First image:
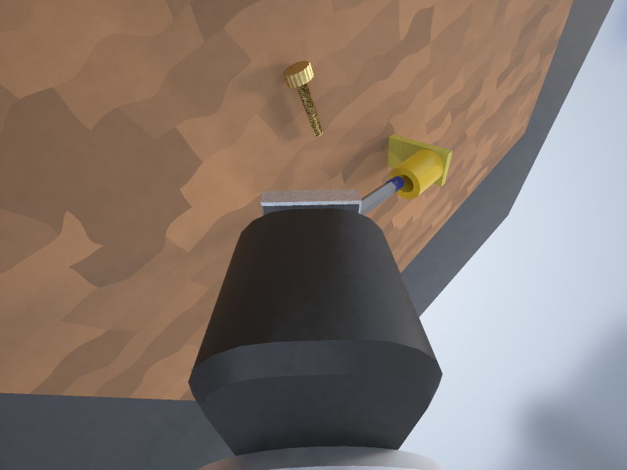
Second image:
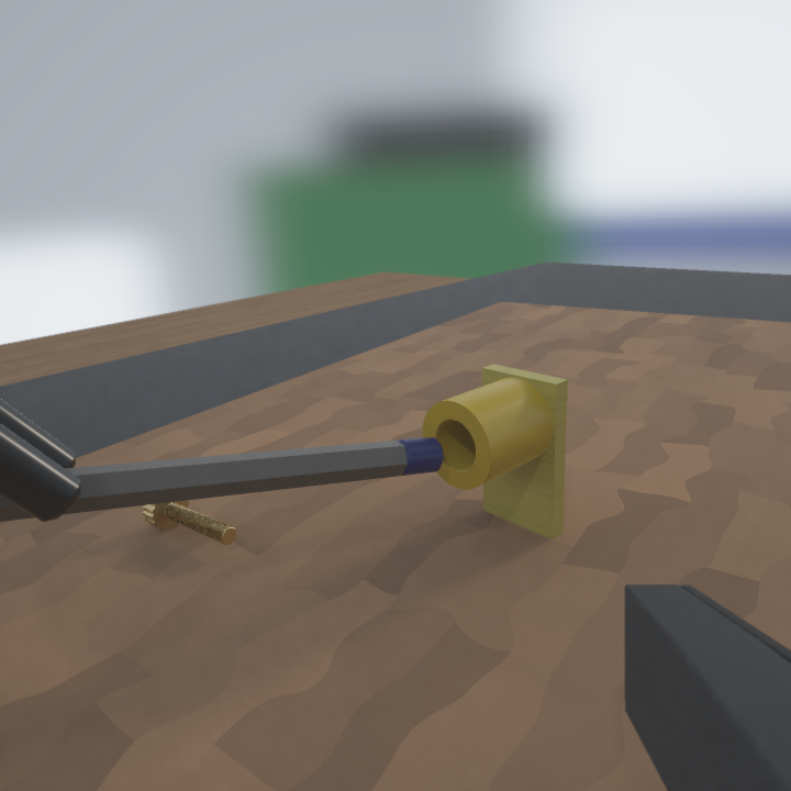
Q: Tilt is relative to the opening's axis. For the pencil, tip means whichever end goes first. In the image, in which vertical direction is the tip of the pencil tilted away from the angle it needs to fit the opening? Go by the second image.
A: Down
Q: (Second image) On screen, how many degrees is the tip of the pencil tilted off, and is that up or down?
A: 14.8°, down
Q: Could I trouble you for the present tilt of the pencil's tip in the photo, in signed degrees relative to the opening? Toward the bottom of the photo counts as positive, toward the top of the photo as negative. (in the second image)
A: +14.8°
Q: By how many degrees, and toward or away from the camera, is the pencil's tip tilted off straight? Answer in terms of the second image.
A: 7.8 degrees, toward the camera.
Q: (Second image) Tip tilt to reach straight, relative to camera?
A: 7.8° away from the camera.
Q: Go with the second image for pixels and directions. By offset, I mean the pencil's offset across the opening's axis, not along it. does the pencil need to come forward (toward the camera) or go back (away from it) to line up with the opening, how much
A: forward, 3.9 mm
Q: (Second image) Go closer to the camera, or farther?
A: Closer.
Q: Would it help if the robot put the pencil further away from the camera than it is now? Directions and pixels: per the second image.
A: No
